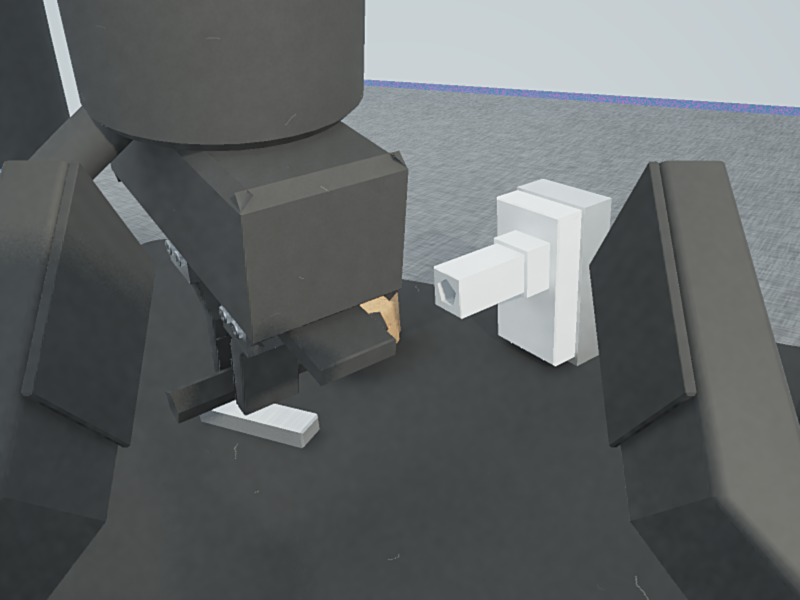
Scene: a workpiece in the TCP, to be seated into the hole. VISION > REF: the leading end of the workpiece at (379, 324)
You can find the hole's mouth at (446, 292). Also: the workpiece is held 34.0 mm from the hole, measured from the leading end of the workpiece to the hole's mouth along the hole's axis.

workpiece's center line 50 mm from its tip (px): (264, 369)
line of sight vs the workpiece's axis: 63°
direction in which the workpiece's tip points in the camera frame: [0.81, -0.31, 0.49]
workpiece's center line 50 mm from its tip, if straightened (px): (264, 369)
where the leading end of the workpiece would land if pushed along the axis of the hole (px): (446, 297)
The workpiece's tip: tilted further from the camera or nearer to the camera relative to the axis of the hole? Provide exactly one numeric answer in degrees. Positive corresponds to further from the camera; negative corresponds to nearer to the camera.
0
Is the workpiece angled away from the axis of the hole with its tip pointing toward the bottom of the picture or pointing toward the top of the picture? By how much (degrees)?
0°
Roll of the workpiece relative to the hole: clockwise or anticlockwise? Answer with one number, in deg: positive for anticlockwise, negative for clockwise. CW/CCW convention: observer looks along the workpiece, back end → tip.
-12
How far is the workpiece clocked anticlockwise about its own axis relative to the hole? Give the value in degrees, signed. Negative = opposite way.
-12
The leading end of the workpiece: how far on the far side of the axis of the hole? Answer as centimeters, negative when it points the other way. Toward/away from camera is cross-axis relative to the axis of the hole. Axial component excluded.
0.12
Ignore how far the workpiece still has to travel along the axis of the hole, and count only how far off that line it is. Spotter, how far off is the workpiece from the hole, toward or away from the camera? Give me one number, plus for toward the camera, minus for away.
-1.2 mm
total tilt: 0°
